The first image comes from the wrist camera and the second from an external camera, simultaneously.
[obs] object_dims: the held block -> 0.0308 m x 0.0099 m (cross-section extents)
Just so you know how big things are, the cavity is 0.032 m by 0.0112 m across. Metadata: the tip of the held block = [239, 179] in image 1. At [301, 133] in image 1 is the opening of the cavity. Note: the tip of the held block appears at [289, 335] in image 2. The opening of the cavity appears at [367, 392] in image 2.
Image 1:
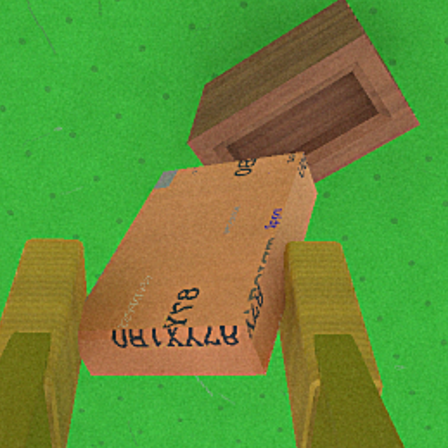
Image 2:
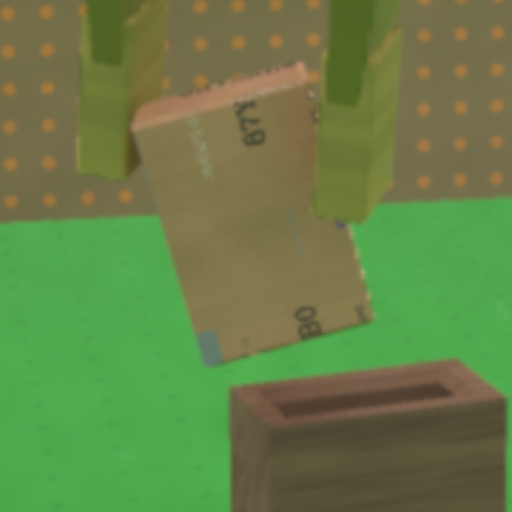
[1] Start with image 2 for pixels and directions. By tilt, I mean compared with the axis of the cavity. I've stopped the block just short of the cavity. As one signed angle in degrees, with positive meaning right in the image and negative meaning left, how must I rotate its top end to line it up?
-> 15°
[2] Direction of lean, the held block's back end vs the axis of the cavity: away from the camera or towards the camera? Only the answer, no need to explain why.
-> Towards
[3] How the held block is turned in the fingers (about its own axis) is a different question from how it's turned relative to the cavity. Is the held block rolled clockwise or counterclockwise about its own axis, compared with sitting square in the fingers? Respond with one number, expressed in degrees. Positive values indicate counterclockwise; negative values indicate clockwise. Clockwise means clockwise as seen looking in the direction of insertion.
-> 22
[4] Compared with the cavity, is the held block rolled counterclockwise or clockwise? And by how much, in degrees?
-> 16° clockwise
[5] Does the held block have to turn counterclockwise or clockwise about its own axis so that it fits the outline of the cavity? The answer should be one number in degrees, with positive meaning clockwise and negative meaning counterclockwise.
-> -16
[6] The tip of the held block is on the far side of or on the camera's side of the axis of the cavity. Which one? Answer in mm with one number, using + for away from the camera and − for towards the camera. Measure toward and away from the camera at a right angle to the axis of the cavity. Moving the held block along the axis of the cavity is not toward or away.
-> -3
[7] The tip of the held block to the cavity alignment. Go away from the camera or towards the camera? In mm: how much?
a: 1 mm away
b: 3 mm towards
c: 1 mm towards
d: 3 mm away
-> d
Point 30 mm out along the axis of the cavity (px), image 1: [307, 194]
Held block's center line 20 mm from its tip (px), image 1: [211, 241]
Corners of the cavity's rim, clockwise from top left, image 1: [224, 150], [353, 73], [380, 116], [252, 189]
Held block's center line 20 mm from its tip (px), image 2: [259, 234]
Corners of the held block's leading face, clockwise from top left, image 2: [209, 348], [365, 304], [370, 323], [211, 367]
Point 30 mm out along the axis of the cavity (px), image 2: [367, 228]
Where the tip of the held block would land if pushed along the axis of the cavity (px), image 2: [289, 397]
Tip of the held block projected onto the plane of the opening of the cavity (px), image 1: [241, 158]
